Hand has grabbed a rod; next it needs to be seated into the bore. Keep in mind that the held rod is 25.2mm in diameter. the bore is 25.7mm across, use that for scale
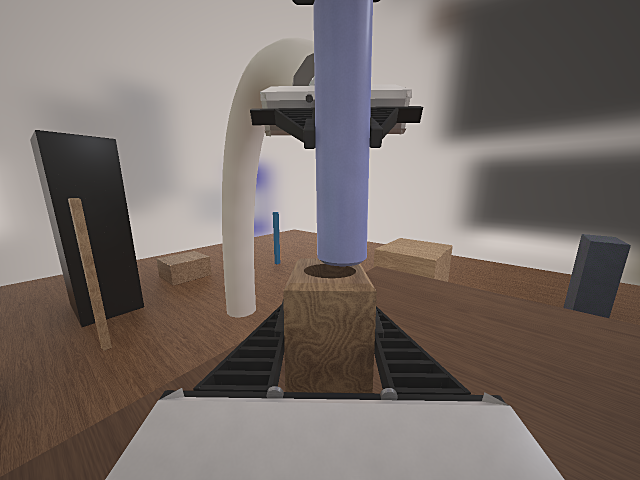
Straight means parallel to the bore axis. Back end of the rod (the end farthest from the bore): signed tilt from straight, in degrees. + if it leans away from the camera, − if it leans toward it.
-2°
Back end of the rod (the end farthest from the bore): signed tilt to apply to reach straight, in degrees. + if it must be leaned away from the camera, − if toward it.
2°
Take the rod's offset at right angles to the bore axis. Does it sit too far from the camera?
Yes.
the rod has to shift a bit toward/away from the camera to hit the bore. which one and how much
toward, 6.2 mm
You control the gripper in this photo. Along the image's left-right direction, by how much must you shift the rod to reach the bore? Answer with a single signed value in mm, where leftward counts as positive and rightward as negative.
+5.9 mm
